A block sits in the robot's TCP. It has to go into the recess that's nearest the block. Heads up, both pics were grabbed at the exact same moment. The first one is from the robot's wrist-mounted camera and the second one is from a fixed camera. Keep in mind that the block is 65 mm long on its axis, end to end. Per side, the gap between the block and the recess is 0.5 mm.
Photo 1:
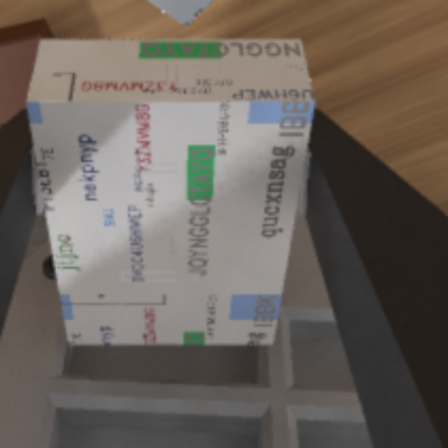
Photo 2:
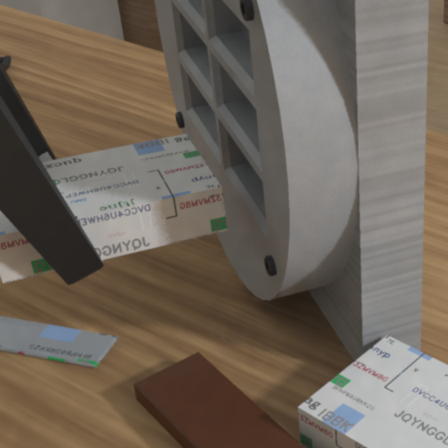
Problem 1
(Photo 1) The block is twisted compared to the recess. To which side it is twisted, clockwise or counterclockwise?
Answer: Counterclockwise
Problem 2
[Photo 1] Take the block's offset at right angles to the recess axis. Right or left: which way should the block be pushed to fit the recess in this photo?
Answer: It should be pushed to the left.
